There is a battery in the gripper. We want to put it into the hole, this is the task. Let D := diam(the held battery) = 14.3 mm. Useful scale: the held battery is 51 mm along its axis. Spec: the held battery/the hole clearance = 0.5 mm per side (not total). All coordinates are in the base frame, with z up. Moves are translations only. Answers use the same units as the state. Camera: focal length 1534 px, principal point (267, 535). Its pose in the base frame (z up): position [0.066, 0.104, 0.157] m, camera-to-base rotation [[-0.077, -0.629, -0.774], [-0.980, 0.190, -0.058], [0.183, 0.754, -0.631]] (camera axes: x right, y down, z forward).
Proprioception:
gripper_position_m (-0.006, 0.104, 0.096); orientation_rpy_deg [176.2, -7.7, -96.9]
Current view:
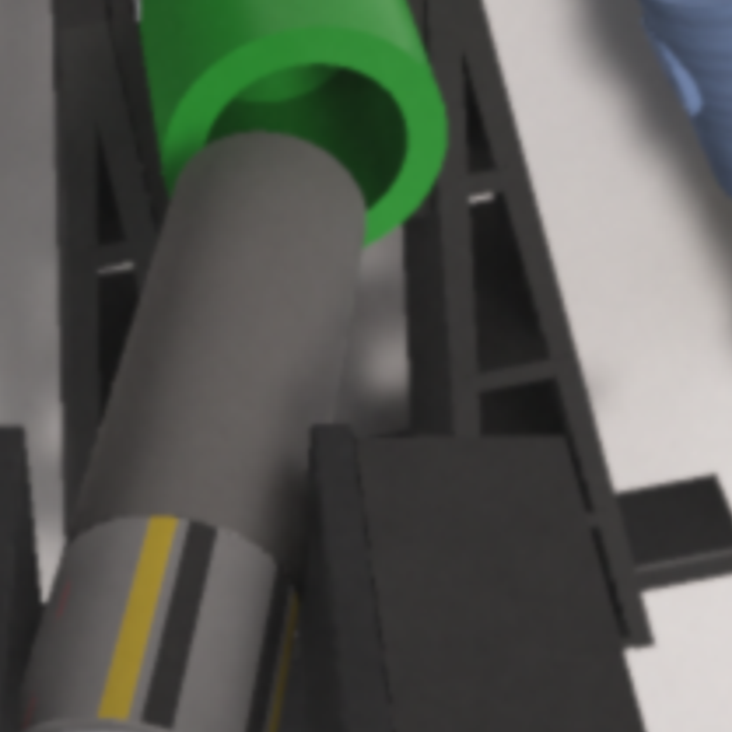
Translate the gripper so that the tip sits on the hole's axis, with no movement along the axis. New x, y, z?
(-0.003, 0.101, 0.096)

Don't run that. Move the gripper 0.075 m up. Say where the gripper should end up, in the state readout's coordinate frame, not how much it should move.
(-0.006, 0.104, 0.171)

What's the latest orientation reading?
[176.2, -7.7, -96.9]
